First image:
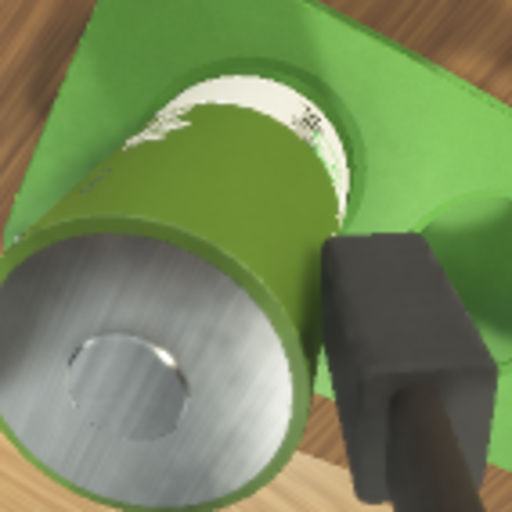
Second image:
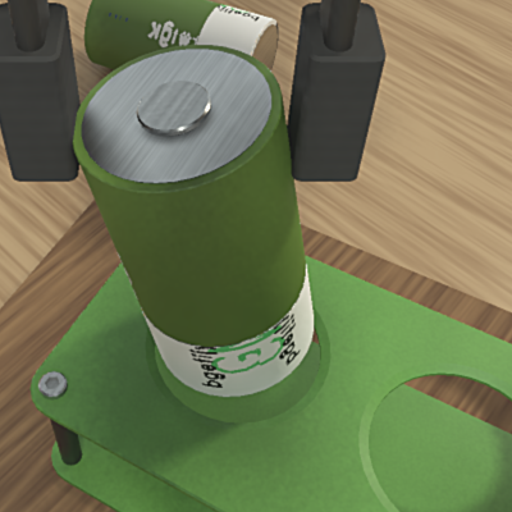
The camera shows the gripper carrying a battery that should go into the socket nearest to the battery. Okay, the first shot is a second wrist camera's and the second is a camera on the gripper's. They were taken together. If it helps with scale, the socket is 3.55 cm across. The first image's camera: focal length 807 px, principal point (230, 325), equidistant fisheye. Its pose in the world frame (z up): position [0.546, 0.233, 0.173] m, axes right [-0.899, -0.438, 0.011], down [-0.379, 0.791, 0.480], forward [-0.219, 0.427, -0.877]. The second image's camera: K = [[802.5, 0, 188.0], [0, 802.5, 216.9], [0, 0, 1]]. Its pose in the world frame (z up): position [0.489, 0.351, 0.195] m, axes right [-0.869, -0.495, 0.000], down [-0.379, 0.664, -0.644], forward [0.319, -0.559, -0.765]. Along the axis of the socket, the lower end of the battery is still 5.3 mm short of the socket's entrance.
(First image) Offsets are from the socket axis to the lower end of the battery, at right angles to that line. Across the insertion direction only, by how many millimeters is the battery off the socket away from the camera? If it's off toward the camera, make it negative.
-1.2 mm
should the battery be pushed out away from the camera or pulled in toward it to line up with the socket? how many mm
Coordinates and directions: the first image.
pushed out away from the camera, 1.2 mm
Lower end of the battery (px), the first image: (243, 177)
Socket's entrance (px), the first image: (247, 173)
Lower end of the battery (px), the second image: (234, 326)
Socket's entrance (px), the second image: (237, 344)
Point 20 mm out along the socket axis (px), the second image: (242, 290)
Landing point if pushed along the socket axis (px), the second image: (233, 339)
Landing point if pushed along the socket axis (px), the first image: (242, 167)
